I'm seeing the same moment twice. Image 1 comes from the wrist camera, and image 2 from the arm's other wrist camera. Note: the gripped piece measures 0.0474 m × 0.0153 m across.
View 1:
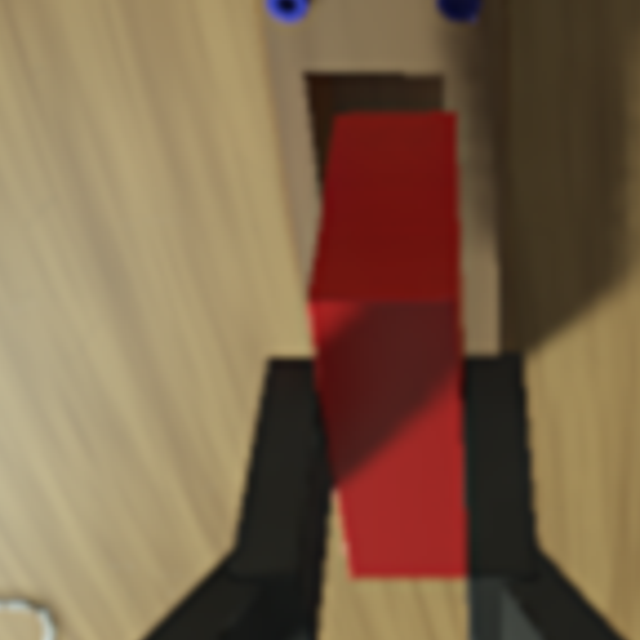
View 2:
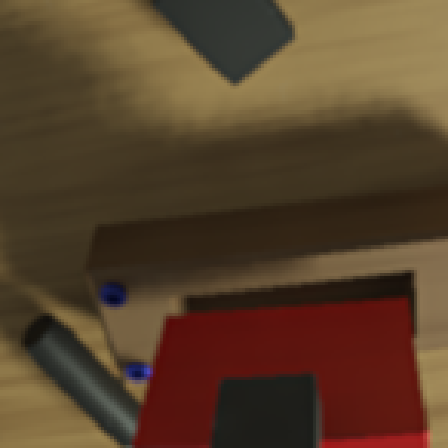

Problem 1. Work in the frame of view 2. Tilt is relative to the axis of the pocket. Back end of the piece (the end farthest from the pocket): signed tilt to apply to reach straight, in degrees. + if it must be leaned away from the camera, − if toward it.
4.7°

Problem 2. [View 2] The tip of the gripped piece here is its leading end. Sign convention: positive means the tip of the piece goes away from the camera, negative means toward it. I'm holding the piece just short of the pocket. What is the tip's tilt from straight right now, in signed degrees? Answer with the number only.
4.7

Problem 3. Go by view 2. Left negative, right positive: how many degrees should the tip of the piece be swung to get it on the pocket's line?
-4.1°

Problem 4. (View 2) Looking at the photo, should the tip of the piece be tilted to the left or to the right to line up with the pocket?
To the left.

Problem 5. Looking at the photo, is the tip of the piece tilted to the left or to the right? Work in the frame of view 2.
To the right.

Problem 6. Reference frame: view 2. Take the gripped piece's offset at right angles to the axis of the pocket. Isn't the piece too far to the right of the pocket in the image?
No

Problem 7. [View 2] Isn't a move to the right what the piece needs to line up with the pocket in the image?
Yes

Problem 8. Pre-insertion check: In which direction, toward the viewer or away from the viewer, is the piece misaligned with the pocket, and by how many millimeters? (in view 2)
Toward the viewer, 4 mm

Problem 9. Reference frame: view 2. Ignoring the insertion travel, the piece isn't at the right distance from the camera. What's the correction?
Move it farther from the camera.
